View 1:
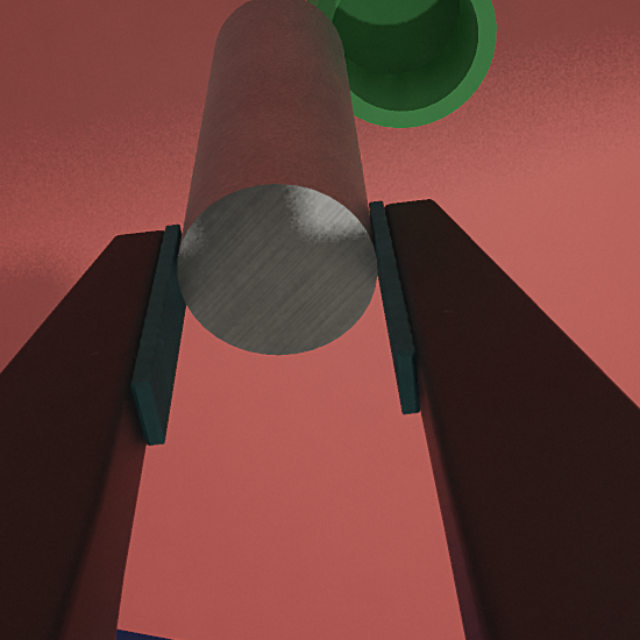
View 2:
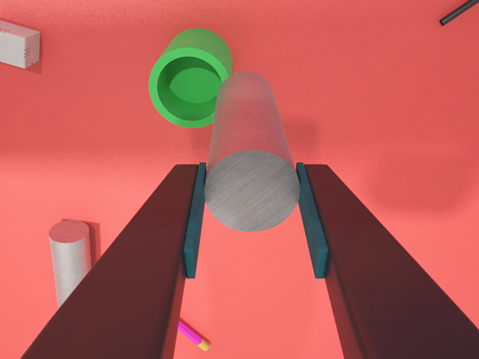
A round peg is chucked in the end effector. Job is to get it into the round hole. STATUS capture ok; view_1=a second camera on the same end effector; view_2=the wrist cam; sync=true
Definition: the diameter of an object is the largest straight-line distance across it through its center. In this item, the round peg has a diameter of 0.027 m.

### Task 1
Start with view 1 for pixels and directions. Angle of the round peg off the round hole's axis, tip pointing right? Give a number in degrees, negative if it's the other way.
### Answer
0
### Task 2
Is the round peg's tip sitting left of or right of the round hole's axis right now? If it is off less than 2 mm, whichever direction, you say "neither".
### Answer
Left
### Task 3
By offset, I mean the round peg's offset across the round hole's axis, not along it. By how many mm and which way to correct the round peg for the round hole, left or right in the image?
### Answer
26.9 mm right
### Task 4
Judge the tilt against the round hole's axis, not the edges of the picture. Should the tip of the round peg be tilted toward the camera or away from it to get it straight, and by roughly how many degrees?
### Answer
Away from the camera, 2°
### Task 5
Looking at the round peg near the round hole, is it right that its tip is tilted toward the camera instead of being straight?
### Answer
Yes
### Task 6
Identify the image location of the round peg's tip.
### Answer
(279, 60)
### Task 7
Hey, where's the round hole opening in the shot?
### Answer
(404, 39)
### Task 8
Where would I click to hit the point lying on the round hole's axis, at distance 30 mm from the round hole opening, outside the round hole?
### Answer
(421, 84)
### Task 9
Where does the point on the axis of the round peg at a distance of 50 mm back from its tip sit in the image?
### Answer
(279, 161)
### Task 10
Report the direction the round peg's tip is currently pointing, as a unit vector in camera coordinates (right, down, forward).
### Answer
[-0.08, -0.56, 0.82]
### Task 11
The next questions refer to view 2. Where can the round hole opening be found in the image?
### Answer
(190, 90)
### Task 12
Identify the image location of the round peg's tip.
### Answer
(245, 99)
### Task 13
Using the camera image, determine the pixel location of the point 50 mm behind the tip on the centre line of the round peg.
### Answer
(248, 141)
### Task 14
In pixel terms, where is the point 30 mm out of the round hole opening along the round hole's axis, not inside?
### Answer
(182, 112)
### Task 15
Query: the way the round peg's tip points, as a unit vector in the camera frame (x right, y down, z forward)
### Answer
[-0.01, -0.49, 0.87]
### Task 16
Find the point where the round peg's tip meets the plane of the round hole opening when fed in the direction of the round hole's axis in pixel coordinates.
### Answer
(245, 92)
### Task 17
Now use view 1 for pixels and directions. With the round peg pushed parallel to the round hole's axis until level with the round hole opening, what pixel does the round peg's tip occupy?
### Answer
(279, 46)
